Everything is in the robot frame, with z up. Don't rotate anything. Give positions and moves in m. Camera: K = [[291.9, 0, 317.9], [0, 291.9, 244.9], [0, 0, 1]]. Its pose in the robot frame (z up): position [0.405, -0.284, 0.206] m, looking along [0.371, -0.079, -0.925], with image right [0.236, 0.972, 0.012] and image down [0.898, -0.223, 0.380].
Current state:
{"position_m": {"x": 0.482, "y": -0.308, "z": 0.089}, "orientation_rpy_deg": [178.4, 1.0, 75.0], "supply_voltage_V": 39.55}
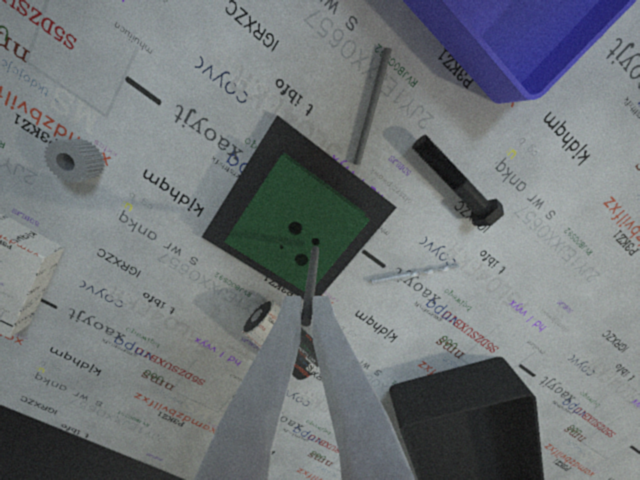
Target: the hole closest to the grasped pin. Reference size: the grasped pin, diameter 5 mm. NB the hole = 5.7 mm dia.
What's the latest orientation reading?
[178.4, 1.0, 75.0]
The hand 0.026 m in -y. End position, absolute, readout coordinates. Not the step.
{"x": 0.482, "y": -0.334, "z": 0.089}
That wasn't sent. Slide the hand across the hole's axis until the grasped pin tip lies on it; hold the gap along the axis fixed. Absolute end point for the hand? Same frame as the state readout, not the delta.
{"x": 0.479, "y": -0.307, "z": 0.089}
